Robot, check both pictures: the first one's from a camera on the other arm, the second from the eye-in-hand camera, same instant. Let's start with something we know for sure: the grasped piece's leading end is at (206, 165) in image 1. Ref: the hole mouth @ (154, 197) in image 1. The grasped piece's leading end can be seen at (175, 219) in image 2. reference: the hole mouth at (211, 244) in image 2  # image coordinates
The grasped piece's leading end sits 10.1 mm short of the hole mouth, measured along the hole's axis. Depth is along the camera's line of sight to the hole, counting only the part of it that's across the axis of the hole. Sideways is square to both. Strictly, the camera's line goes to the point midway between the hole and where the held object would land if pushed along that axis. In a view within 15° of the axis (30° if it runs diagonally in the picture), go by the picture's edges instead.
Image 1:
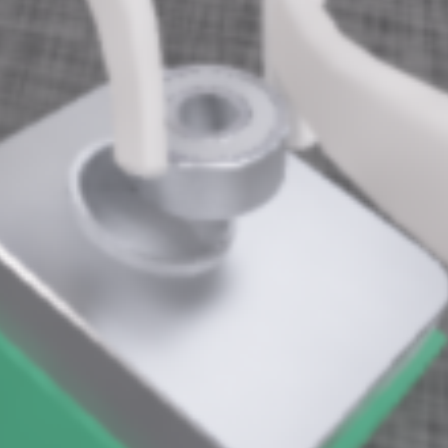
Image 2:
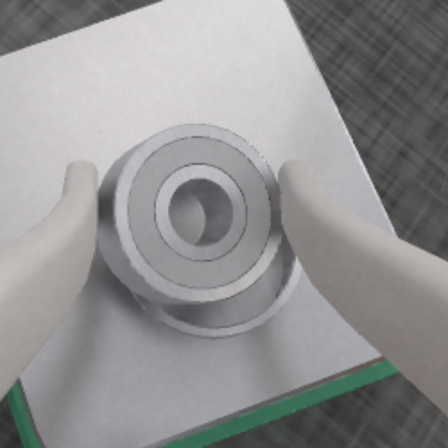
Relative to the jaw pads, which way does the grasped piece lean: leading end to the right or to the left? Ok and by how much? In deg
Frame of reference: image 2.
Left, 16 deg

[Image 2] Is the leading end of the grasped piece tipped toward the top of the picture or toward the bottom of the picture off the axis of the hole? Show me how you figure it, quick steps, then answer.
Leading end at (175, 219)
10 mm back along its center line: (193, 214)
If it were straight, that would be at (177, 205)
The difference has a component of 8.7 px toward the bottom of the picture
At about 5.32 px/mm, that's 8.7 / 5.32 = 1.6 mm
Its rear end leans asin(1.6 / 10) = 9° that way, so its leading end points toward the top of the picture
=> Up

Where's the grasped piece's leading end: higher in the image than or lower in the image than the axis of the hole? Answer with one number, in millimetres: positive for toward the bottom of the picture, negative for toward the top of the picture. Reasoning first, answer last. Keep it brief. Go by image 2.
Leading end at (175, 219), hole at (211, 244)
Gap along the axis ≈ 10.1 mm
Pushed straight in, it lands at (172, 232)
Its miss has a component of 11.8 px toward the top of the picture
Scale that way ≈ 4.85 px/mm
Offset = 11.8 / 4.85 = 2.4 mm
=> -2.4

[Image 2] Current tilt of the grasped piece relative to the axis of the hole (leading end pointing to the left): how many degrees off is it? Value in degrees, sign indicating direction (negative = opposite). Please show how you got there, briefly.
Leading end at (175, 219)
10 mm back along its center line: (193, 214)
If it were straight, that would be at (177, 205)
The difference has a component of 15.3 px to the right
At about 5.53 px/mm, that's 15.3 / 5.53 = 2.8 mm
Its rear end leans asin(2.8 / 10) = 16° that way, so its leading end points to the left
=> +16

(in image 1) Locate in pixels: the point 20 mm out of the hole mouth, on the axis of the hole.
(186, 127)

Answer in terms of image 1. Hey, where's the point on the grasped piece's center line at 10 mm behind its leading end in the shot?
(206, 128)

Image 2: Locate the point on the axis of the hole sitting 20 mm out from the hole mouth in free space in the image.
(220, 218)

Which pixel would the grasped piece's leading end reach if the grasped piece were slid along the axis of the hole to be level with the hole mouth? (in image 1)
(190, 199)

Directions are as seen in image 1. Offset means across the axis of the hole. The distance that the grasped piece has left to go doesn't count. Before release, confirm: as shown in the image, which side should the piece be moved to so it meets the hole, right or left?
Left
